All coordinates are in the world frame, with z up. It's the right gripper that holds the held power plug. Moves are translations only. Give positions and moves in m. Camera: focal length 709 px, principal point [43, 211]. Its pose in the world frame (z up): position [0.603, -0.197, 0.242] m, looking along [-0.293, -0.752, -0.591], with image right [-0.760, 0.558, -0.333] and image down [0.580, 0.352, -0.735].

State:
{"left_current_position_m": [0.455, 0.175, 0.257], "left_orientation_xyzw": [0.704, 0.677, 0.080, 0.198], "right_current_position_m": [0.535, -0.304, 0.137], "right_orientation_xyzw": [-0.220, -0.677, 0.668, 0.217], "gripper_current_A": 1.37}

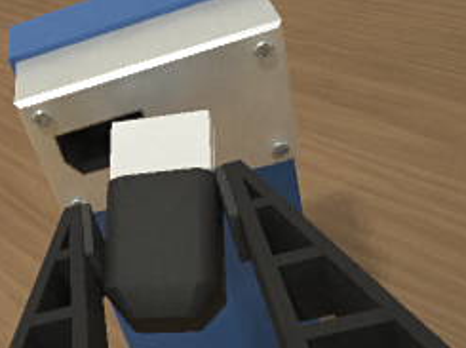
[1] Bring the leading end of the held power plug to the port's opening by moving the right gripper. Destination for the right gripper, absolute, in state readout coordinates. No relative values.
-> [0.541, -0.323, 0.131]
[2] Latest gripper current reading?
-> 1.37 A
